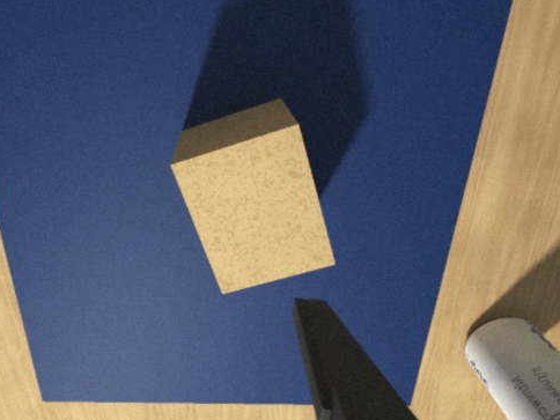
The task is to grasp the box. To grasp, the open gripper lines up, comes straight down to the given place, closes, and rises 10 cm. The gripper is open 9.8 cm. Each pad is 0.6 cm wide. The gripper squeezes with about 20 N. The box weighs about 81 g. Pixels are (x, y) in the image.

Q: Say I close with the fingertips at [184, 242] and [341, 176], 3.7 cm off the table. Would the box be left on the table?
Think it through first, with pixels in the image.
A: Way in: clear.
The fingers overlap it by 2.6 cm from their tips.
Width at the pads: 6.4 cm
Once gripped, the pads press on it about 5° from head-on.
Weight: about 81 g
Center of mass: [252, 192], 1.0 cm horizontally from the middle of where it's gripped
The pads can hold that.
Answer: No.
